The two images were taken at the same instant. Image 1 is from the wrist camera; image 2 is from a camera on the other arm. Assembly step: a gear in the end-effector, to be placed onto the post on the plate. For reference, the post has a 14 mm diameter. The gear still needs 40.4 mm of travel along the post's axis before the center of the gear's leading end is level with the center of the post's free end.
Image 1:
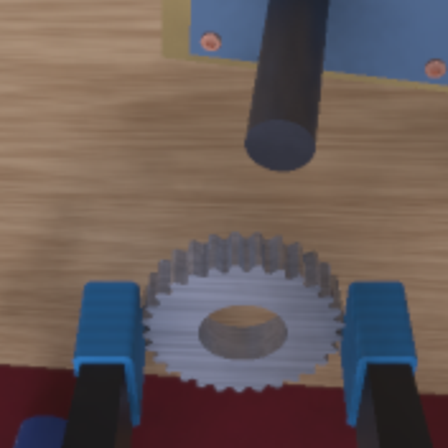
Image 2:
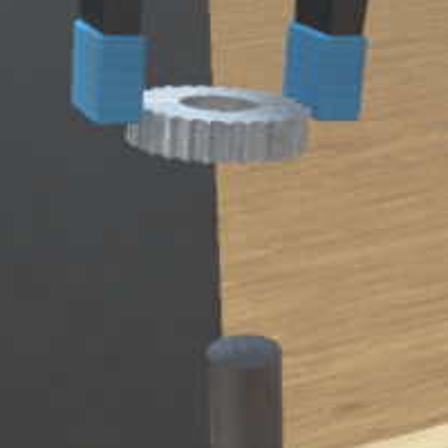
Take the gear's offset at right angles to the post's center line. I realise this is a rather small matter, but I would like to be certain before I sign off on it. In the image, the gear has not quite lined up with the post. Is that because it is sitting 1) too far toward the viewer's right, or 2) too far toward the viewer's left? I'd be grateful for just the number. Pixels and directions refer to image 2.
2

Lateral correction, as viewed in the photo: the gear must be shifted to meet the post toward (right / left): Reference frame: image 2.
Right

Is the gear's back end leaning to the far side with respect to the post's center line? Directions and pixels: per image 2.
Yes

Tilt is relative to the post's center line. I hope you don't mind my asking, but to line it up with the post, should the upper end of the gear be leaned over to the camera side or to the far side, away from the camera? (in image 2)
Camera side

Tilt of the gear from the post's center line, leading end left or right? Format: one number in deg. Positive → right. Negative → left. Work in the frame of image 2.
-6

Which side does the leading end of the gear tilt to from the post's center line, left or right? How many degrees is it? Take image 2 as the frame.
Left, 6°

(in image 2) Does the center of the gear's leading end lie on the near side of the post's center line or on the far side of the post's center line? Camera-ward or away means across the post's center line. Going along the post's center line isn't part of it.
Far side

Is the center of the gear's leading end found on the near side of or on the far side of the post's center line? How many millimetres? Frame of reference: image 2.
Far side, 3 mm
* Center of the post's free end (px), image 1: (279, 146)
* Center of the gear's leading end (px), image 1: (242, 299)
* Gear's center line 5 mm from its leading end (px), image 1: (242, 323)
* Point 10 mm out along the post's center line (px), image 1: (275, 183)
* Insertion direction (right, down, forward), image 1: [0.13, -0.74, 0.66]
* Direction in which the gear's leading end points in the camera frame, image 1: [0.00, -0.70, 0.71]
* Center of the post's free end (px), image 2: (244, 351)
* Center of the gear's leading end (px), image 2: (216, 142)
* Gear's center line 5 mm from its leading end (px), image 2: (218, 114)
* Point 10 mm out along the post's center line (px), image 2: (242, 302)
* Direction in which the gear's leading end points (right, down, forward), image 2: [-0.05, 0.95, 0.31]
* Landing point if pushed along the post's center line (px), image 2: (224, 345)
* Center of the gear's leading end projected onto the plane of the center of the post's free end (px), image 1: (266, 131)

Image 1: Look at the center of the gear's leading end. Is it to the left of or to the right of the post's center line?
Left
